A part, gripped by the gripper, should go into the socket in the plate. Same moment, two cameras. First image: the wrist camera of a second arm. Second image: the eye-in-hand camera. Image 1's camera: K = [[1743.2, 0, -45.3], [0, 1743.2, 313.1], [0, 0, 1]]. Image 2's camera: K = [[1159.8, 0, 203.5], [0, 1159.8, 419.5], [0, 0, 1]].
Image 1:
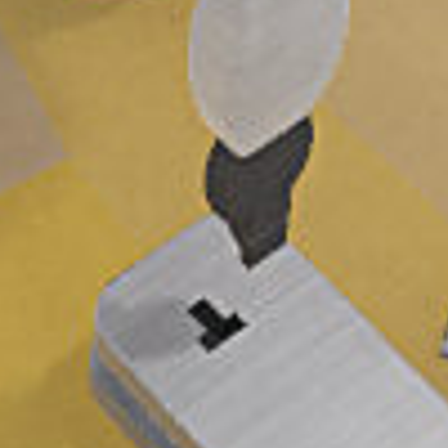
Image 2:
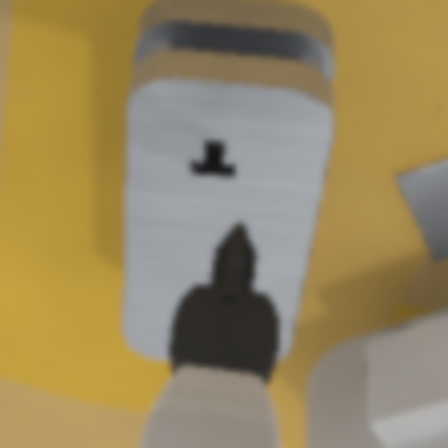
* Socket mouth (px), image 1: (212, 321)
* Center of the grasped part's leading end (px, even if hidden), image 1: (250, 254)
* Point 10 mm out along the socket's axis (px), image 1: (220, 284)
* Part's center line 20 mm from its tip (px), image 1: (258, 163)
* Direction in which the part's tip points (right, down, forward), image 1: [0.11, 0.49, 0.87]
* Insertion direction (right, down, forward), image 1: [0.02, 0.46, 0.89]
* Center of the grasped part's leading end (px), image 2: (239, 230)
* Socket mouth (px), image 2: (213, 158)
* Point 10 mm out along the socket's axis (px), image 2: (209, 208)
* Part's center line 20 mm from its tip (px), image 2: (225, 335)
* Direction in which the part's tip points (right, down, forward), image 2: [0.10, -0.76, 0.64]
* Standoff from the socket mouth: 13 mm
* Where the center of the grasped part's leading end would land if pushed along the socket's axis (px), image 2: (243, 162)
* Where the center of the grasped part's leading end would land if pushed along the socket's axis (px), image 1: (237, 305)
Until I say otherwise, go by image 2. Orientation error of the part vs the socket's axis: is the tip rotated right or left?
Right
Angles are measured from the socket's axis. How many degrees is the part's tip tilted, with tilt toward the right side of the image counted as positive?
2.7°
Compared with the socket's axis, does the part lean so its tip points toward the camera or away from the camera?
Away
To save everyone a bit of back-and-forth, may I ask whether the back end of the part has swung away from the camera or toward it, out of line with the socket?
Toward
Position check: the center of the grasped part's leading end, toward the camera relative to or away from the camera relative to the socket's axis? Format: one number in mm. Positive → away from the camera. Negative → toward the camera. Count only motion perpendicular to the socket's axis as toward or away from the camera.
0
